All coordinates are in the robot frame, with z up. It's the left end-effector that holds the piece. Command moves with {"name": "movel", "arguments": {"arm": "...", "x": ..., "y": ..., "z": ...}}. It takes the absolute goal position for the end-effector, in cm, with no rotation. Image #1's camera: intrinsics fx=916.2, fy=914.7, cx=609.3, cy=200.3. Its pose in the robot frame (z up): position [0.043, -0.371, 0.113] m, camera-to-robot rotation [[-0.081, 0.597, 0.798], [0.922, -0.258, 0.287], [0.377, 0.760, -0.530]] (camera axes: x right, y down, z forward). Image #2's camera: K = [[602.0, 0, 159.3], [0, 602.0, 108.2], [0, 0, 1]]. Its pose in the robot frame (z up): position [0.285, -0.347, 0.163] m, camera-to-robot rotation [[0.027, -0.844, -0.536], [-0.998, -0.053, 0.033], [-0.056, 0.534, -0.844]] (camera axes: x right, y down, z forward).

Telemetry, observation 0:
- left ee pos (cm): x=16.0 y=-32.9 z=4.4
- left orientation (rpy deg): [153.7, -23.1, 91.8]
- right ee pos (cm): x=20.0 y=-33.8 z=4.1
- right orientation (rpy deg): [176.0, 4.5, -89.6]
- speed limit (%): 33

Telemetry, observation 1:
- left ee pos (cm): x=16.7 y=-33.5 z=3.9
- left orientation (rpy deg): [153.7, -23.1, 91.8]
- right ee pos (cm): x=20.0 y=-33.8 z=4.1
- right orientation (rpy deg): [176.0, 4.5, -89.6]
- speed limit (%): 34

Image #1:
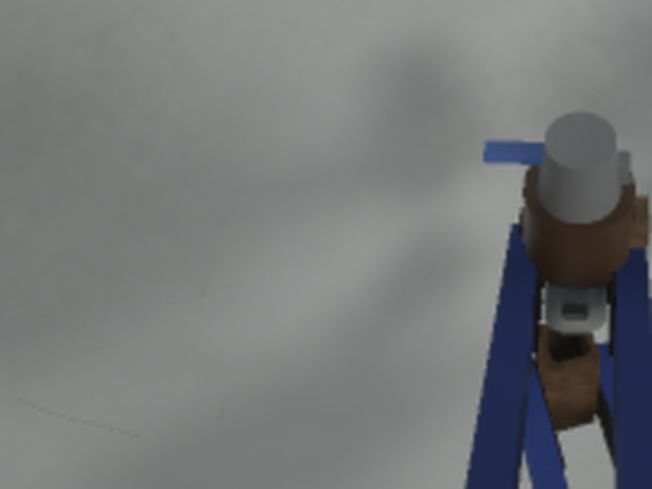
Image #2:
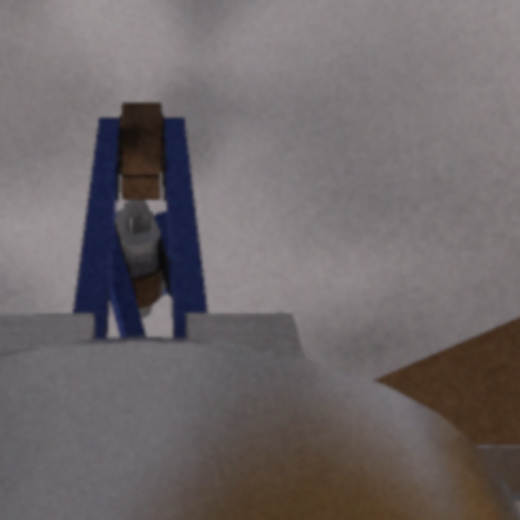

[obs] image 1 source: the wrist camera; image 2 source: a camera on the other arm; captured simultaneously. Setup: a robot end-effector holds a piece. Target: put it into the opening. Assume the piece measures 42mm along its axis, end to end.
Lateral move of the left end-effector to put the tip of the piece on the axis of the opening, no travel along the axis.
{"name": "movel", "arguments": {"arm": "left", "x": 16.7, "y": -33.6, "z": 3.8}}

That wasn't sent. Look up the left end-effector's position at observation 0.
x=16.0 y=-32.9 z=4.4

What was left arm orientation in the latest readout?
[153.7, -23.1, 91.8]
